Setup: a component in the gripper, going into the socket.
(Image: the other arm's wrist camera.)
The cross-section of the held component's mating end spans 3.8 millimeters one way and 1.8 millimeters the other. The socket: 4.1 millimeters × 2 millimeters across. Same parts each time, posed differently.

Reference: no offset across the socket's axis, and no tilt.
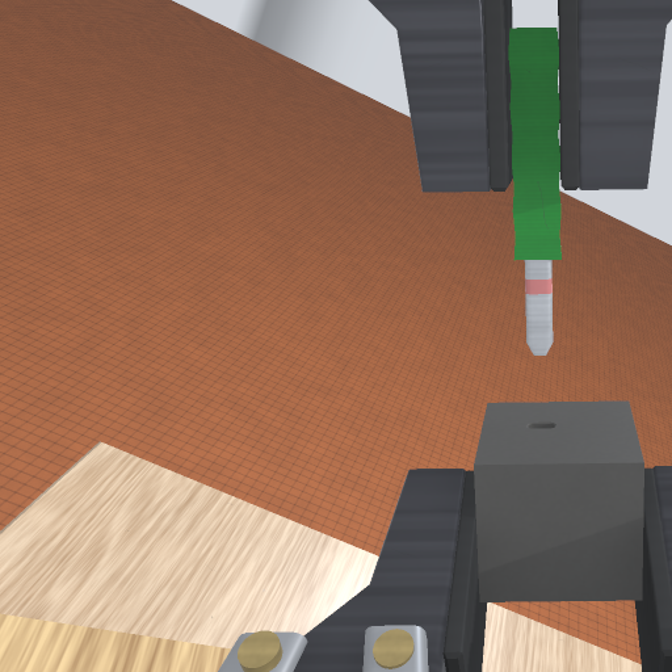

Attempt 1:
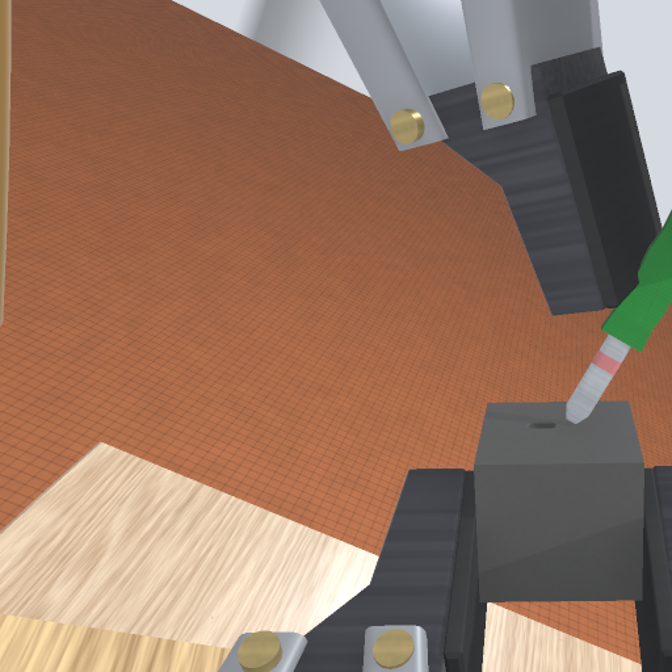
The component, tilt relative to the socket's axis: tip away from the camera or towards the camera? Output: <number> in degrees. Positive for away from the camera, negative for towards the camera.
-5
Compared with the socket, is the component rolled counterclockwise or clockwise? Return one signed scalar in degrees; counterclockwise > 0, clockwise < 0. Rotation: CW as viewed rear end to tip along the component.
-1
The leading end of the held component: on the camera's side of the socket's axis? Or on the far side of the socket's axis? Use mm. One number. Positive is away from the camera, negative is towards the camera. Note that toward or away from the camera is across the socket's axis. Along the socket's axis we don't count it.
0
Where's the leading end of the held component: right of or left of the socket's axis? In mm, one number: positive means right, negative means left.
4

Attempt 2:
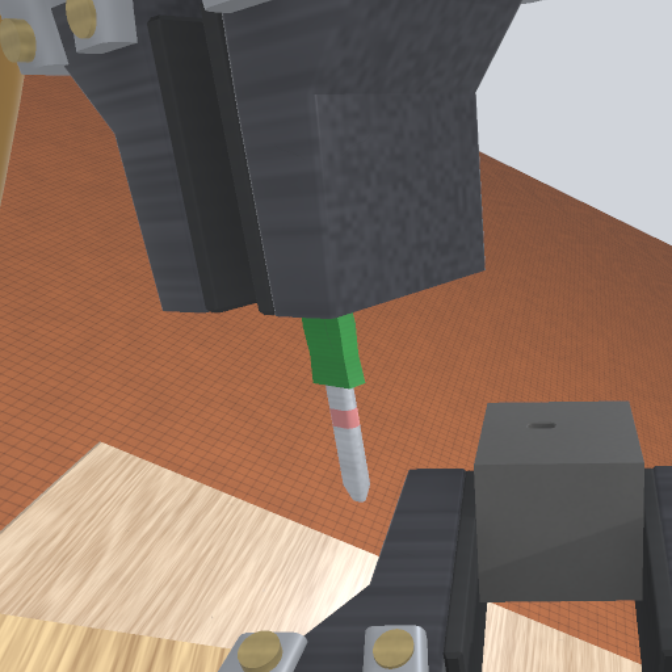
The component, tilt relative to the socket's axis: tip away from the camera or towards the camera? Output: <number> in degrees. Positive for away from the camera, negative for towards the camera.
-4
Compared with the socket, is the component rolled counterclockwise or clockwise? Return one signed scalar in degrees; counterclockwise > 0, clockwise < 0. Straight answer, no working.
-37
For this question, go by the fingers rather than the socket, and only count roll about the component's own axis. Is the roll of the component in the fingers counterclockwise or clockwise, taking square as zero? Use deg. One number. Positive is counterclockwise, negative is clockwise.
-4
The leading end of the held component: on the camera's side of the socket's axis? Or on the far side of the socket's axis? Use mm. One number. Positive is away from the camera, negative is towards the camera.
-22
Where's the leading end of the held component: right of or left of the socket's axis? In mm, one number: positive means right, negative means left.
-24

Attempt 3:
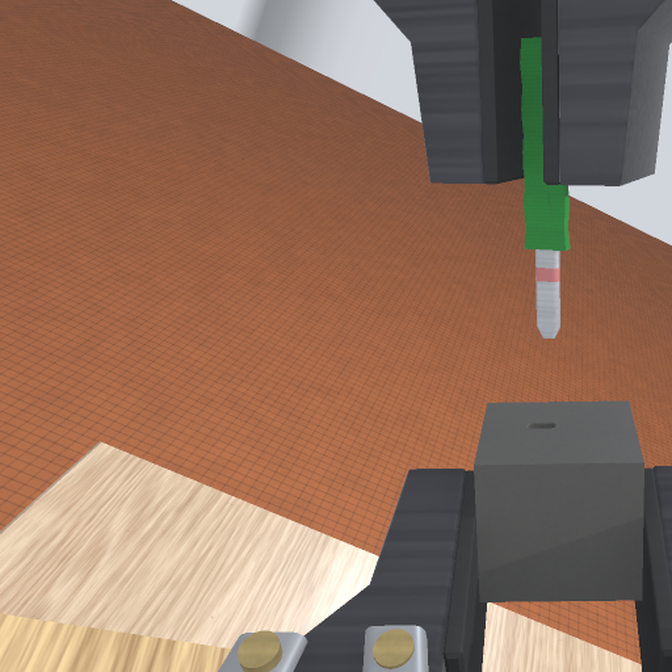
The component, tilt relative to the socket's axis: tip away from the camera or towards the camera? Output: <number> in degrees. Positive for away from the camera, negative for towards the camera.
0
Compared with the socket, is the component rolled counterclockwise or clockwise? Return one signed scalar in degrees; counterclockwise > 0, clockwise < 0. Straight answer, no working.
-19
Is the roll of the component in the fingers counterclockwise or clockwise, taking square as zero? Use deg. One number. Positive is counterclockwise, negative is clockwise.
0
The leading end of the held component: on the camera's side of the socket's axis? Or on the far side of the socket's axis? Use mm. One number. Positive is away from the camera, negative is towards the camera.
10
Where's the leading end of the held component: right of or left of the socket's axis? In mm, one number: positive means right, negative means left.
1
